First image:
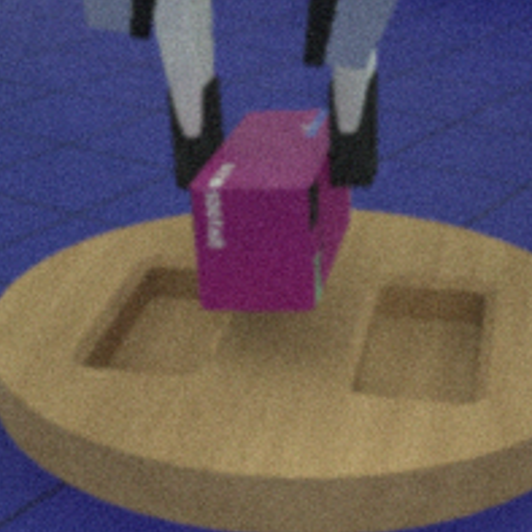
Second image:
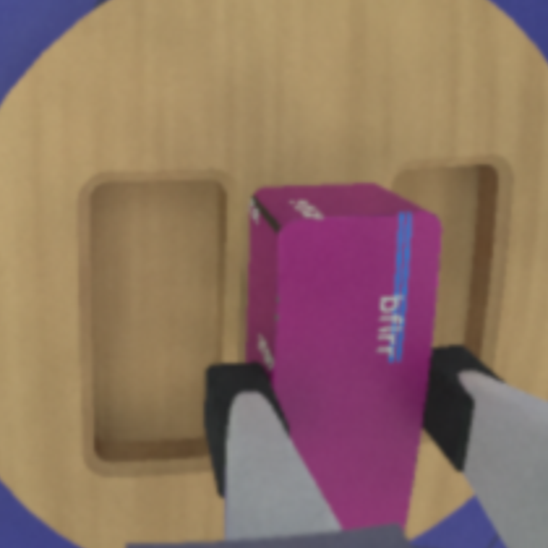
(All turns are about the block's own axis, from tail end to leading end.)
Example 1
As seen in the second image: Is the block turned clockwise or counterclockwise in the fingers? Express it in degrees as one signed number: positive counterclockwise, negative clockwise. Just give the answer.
0
